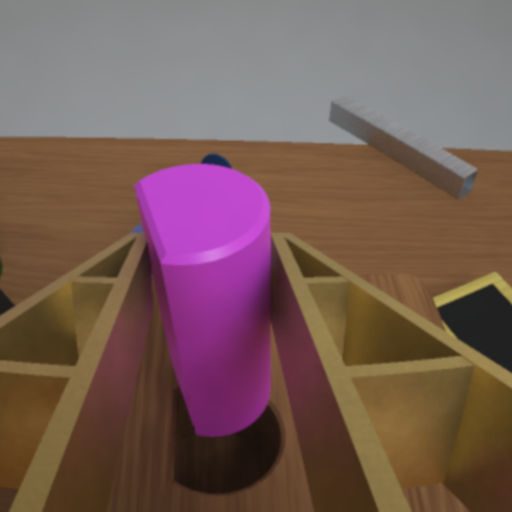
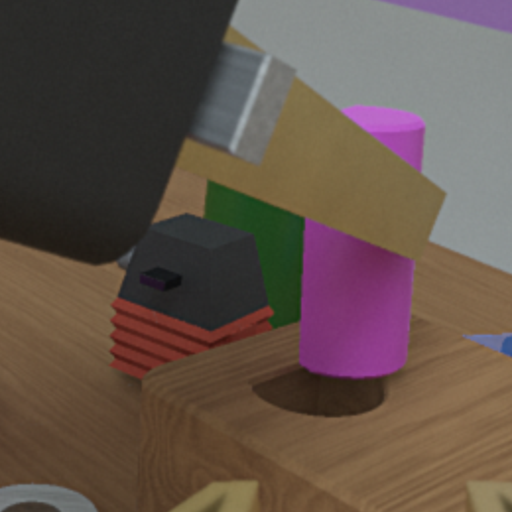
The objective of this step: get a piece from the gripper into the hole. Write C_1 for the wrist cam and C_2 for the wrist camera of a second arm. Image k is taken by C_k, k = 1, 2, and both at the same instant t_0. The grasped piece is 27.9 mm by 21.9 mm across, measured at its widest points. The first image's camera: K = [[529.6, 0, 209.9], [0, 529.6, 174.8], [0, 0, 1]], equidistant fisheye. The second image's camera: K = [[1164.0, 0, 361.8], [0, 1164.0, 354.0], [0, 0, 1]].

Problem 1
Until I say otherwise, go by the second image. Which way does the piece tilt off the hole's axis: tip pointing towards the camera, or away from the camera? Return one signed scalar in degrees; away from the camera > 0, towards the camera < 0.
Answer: -3
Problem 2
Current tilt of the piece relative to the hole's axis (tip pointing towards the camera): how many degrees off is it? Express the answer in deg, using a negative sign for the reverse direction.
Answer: 3
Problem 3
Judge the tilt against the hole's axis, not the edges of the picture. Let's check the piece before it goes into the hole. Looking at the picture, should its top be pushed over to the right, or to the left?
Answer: Right
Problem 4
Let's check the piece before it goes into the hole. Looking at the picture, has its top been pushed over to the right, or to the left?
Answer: Left
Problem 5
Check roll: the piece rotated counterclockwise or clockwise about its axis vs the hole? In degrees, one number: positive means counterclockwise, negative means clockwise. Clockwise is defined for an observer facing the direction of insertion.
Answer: 17
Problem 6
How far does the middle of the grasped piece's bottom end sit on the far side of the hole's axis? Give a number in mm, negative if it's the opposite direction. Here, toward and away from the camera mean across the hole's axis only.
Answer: 8.4
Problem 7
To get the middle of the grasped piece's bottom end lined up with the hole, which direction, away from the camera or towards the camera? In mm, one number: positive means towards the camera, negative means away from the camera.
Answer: 8.4
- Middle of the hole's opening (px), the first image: (216, 433)
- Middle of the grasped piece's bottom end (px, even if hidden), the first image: (214, 390)
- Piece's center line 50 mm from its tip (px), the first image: (194, 242)
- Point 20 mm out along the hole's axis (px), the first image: (216, 391)
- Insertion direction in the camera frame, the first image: [0.00, 0.83, 0.56]
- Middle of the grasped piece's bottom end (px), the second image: (349, 359)
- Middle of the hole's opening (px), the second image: (318, 383)
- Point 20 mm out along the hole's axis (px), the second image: (327, 305)
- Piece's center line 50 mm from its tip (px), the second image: (361, 154)
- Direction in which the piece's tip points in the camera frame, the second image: [-0.06, 0.93, 0.36]
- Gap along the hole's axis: 3.4 mm
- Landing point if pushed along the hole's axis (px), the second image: (347, 372)
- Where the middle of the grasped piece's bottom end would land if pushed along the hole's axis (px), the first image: (214, 397)
